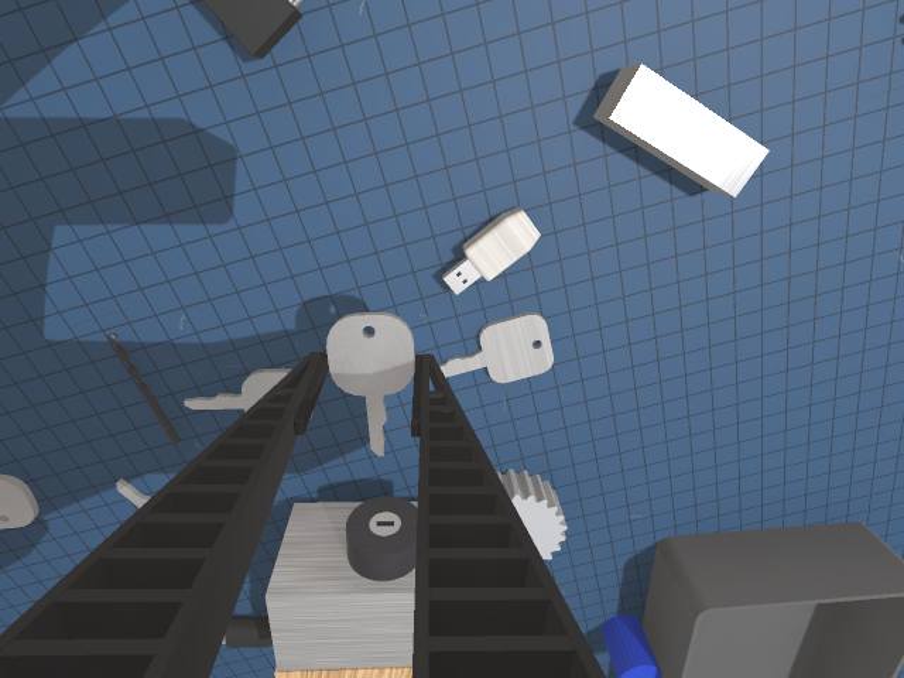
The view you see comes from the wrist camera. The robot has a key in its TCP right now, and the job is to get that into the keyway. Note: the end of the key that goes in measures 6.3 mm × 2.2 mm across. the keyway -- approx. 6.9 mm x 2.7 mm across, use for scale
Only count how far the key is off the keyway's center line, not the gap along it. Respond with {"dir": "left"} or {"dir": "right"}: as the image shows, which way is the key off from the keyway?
{"dir": "left"}
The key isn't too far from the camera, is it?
No, it isn't.
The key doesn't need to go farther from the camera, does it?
Yes, it does.
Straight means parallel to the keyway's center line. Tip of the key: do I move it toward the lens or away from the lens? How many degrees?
Away from the lens, 6°
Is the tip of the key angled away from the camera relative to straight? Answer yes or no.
no
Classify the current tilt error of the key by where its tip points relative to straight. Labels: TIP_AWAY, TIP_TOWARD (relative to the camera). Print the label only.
TIP_TOWARD
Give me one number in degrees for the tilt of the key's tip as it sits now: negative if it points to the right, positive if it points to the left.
-4°
